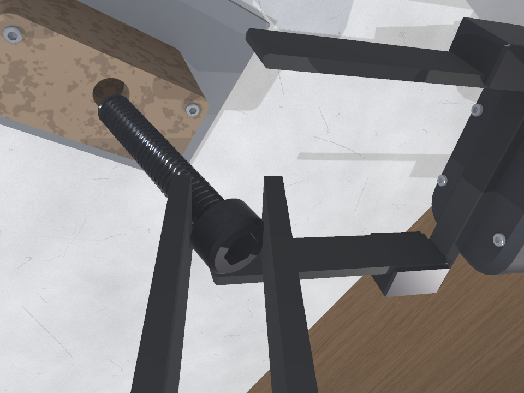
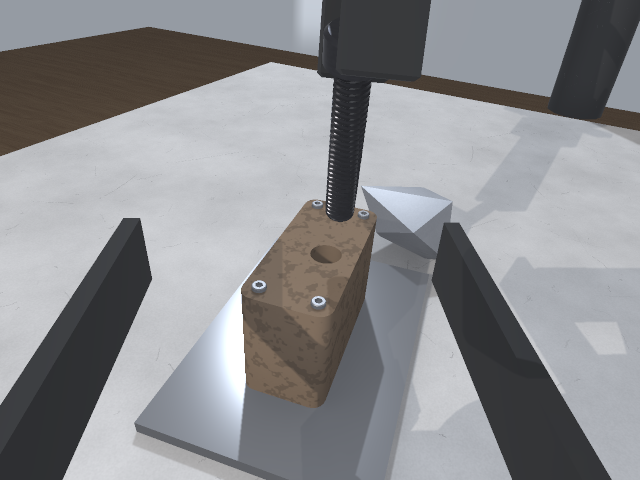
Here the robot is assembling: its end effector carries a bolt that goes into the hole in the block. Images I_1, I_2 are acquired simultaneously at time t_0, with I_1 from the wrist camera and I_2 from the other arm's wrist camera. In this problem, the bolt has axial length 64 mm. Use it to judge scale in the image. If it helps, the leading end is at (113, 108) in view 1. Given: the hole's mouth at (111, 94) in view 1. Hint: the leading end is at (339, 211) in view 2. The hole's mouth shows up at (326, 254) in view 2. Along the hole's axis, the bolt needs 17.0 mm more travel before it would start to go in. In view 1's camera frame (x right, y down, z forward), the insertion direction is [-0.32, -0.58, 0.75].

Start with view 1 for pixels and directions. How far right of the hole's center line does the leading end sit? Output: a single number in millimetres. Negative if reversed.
-0.3
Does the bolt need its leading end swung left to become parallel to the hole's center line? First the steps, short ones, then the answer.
Leading end at (113, 108)
50 mm back along its center line: (207, 212)
If it were straight, that would be at (139, 215)
The difference has a component of 68.6 px right
At about 4.57 px/mm, that's 68.6 / 4.57 = 15.0 mm
Its back end leans asin(15.0 / 50) = 17° that way, so its leading end points left
Answer: no
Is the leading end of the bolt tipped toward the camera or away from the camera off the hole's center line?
toward
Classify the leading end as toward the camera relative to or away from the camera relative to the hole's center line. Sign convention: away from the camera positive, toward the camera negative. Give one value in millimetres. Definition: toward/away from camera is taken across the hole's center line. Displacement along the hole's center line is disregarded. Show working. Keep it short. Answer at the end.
View 1: leading end at (113, 108), hole at (111, 94)
View 2: leading end at (339, 211), hole at (326, 254)
Let g be the gap along the axis, d the offset away from view 1's camera, and s the offset to the right in view 1
s ≈ -0.3 mm
In view 1 it looks 3.9 mm out along the axis: 0.43 g + 0.9 d = 3.9
In view 2 it looks 14.8 mm out along the axis: 0.81 g - 0.2 d - 0.55 s = 14.8
Solving: g = 17.1 mm, d = -3.8 mm
Answer: -3.8
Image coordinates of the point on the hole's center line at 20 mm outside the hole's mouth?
(118, 125)
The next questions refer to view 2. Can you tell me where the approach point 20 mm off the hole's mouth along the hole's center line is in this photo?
(329, 205)
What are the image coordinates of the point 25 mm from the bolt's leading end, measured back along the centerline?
(345, 156)
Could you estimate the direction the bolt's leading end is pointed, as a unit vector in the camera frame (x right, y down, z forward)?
[-0.04, 0.61, 0.79]
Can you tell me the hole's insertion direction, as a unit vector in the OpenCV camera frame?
[-0.06, 0.83, 0.56]
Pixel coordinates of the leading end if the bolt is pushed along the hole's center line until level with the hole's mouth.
(335, 252)
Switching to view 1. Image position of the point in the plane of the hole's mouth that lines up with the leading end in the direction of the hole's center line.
(107, 83)
